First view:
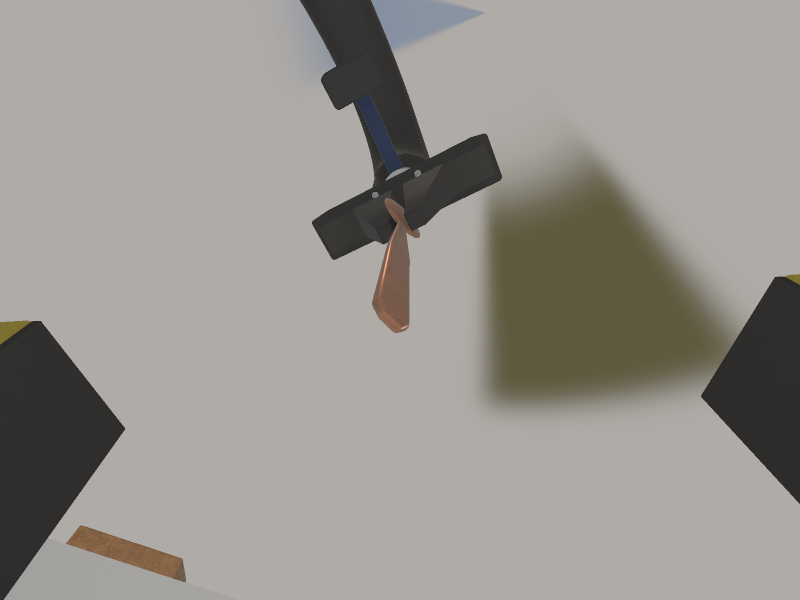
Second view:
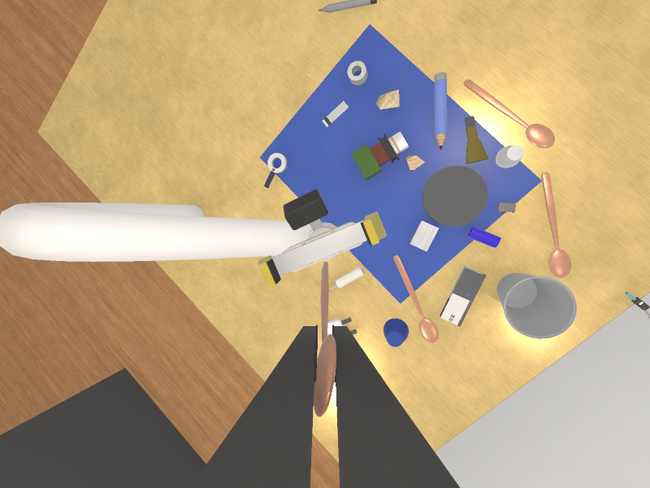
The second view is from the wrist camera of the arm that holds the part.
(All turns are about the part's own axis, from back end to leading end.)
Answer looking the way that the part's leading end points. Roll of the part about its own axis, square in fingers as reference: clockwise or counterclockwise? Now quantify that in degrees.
clockwise, 17 degrees
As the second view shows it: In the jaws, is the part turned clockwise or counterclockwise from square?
clockwise
